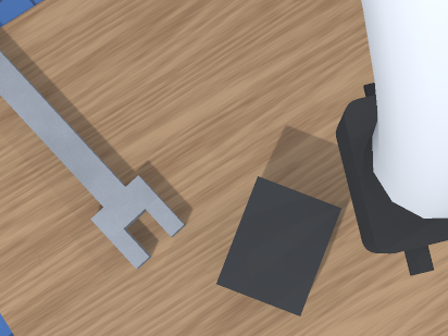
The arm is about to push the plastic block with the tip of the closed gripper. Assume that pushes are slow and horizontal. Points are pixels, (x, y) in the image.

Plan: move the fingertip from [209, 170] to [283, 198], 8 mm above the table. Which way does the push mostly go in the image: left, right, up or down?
right

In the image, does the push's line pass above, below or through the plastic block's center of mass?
Above it

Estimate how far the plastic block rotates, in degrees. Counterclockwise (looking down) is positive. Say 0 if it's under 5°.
-32
